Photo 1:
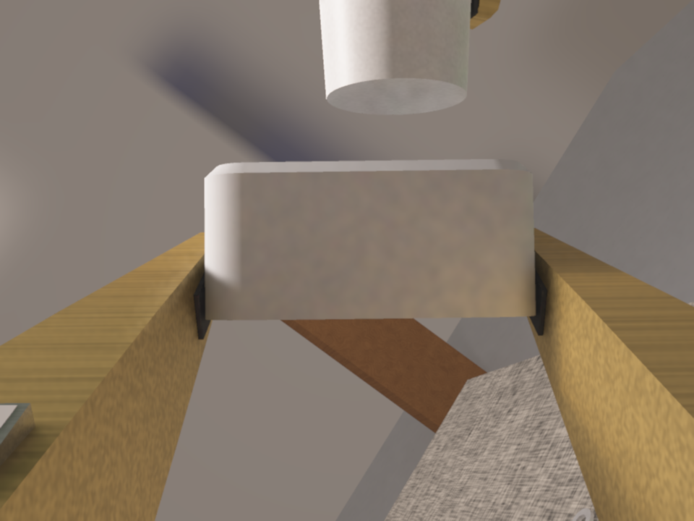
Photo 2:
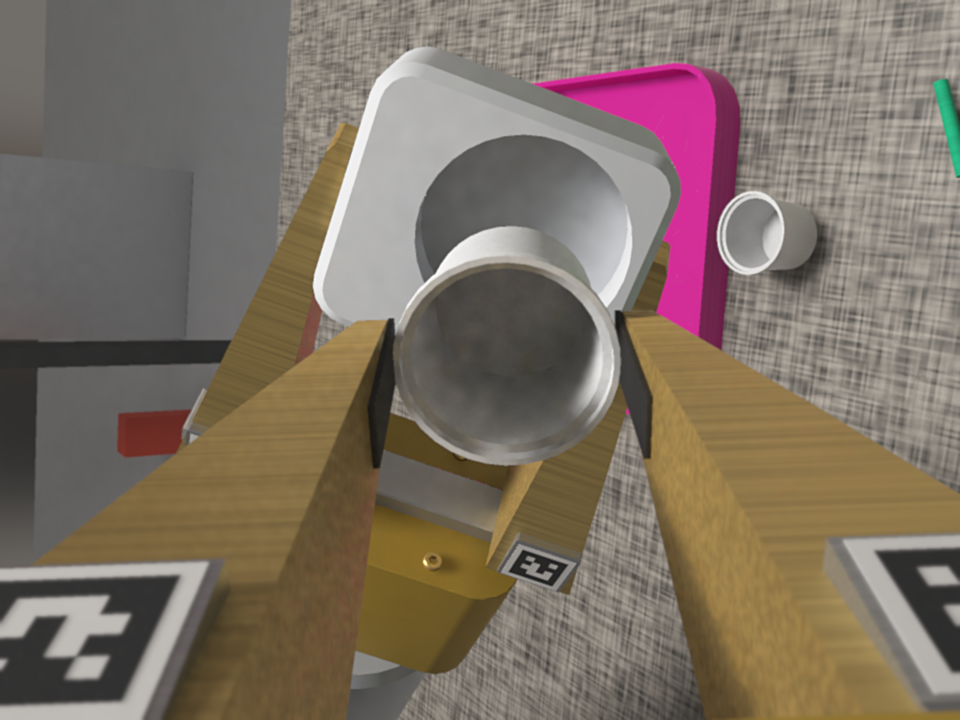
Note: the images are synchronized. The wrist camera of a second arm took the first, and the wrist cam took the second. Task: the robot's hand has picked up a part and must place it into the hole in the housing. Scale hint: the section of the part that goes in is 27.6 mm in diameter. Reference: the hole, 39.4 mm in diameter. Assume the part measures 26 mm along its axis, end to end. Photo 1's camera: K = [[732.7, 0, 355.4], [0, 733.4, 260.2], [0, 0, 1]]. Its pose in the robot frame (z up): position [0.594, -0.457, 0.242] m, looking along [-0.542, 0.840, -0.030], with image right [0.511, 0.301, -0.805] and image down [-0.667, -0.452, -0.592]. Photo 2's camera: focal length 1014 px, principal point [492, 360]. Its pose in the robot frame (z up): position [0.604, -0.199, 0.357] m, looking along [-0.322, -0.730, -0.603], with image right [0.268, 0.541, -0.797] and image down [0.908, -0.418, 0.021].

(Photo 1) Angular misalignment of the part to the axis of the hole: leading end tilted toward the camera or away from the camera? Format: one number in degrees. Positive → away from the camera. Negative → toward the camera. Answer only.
0
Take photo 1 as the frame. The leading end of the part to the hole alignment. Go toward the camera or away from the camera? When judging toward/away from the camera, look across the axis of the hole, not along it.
Away
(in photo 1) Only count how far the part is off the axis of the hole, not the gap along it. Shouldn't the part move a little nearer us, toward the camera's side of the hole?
No
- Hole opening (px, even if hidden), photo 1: [392, 182]
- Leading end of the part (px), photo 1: [396, 98]
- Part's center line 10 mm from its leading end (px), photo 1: [395, 48]
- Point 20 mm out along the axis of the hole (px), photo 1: [391, 85]
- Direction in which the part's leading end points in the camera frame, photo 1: [0.01, 1.00, -0.04]
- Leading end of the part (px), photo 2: [511, 305]
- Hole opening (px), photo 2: [522, 244]
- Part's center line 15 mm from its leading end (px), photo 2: [508, 338]
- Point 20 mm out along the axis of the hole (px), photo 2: [520, 279]
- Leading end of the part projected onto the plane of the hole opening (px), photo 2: [514, 276]
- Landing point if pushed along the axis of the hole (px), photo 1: [397, 177]
